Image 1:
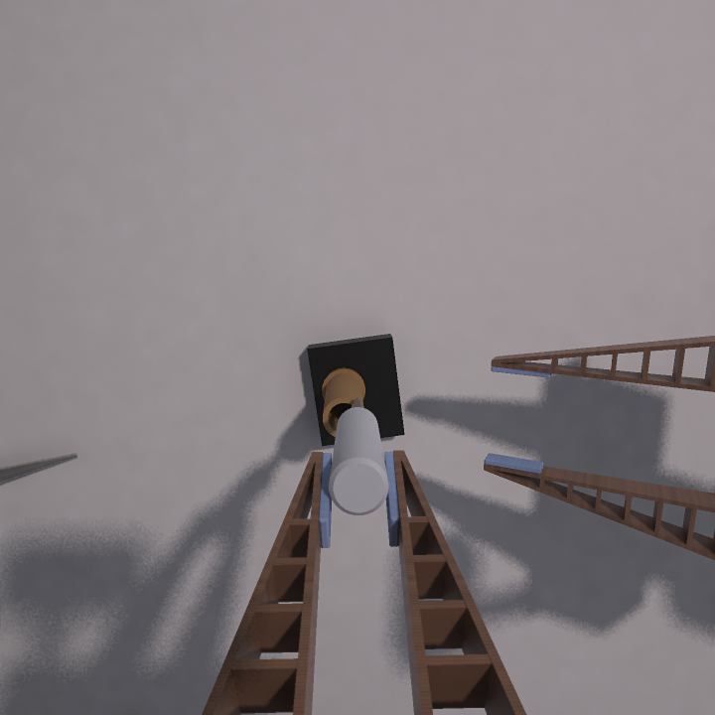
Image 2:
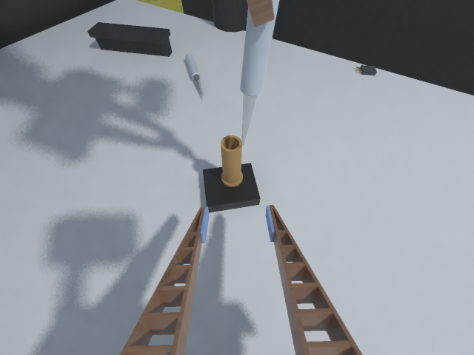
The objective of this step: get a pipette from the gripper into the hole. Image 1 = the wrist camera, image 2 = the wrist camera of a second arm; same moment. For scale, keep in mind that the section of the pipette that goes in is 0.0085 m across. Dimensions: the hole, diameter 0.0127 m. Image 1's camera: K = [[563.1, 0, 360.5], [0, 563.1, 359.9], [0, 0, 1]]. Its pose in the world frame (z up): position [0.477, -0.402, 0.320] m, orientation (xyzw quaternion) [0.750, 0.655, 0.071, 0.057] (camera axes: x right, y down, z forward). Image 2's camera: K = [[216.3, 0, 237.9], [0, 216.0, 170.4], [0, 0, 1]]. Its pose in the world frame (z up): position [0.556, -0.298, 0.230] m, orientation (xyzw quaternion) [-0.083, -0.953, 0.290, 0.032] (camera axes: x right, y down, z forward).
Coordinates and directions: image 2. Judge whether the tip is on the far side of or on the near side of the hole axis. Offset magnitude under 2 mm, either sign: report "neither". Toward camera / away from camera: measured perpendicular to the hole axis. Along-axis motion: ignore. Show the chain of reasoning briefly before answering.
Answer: Image 2: tip at (242,145), hole at (231,143)
Image 1: tip at (357,399), hole at (343,418)
Let g be the gap along the axis, d the offset away from image 2's camera, and s the offset to the right in image 2
s ≈ 8.8 mm
In image 2 it looks -1.5 mm out along the axis: 0.66 g + 0.75 d - 0.03 s = -1.5
In image 1 it looks 5.2 mm across the axis (right is positive): -1.0 d + 0.05 s = 5.2
Solving: g = 3.5 mm, d = -4.8 mm
So: near side
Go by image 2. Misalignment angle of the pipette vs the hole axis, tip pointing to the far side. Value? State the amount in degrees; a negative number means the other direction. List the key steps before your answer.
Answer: If it were straight, the pipette would be seen about 41° from end-on
It's seen about 43° from end-on
Its back end leans 43 - 41 = 2° to the far side, so its tip points to the near side
So: -2
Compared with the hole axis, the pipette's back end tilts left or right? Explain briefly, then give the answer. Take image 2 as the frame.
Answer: Tip at (242,145)
50 mm back along its center line: (251,86)
If it were straight, that would be at (245,87)
The difference has a component of 6.1 px right
At about 1.75 px/mm, that's 6.1 / 1.75 = 3.5 mm
Its back end leans asin(3.5 / 50) = 4° that way, so its tip points left
So: right
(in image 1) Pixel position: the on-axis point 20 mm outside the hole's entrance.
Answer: (344,433)
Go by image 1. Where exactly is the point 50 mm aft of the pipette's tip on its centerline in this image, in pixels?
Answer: (357,428)
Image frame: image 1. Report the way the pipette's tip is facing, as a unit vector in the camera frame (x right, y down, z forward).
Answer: [-0.01, -0.11, 0.99]
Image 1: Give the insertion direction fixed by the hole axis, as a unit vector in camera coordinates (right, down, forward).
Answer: [-0.03, -0.18, 0.98]
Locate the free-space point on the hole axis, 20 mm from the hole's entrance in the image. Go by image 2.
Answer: (230,124)
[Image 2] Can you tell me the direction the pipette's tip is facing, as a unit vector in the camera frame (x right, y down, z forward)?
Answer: [-0.08, 0.58, 0.81]
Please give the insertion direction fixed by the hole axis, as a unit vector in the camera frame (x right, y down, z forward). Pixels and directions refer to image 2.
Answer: [-0.01, 0.56, 0.83]
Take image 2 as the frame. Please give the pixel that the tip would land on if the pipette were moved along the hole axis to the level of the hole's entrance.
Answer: (242,148)
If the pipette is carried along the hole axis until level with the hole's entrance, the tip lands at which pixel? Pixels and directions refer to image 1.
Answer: (356,397)
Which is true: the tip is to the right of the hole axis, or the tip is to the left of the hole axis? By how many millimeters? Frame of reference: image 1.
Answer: right, 5.6 mm
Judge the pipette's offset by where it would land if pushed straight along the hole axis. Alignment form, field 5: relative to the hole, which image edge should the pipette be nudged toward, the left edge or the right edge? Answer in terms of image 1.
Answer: Left edge
